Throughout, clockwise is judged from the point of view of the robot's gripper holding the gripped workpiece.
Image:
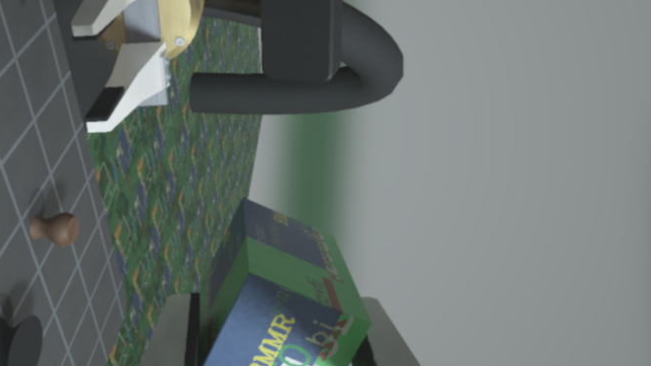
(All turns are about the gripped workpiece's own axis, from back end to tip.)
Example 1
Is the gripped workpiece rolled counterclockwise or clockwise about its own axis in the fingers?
clockwise
